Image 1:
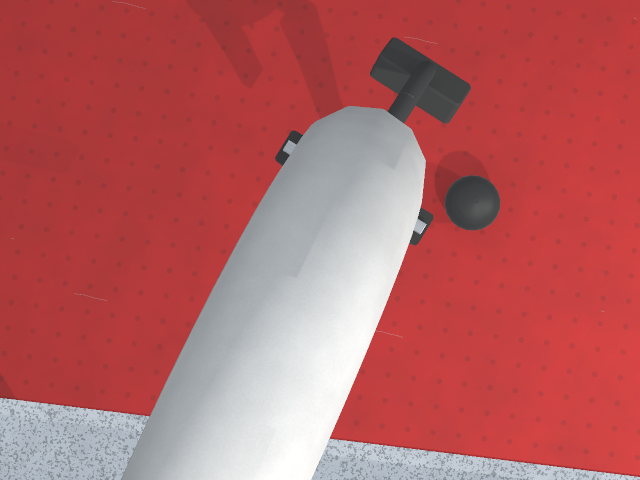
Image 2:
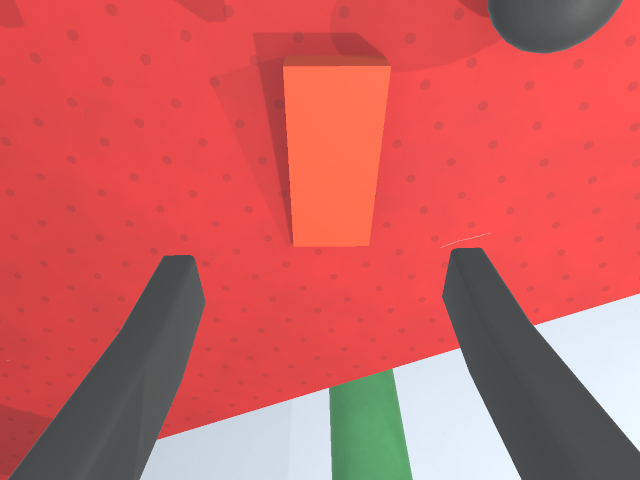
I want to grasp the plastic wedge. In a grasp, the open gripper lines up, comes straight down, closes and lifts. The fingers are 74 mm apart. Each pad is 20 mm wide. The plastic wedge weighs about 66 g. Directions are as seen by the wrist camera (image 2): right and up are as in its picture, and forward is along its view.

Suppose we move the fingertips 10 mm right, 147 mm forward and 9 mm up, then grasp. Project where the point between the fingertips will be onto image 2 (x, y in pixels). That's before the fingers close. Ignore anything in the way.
[336, 244]

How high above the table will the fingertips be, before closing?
3 mm

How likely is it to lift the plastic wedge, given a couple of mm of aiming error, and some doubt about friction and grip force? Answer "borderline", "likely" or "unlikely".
borderline

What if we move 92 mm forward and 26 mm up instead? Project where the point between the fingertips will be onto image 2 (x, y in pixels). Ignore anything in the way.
[321, 212]
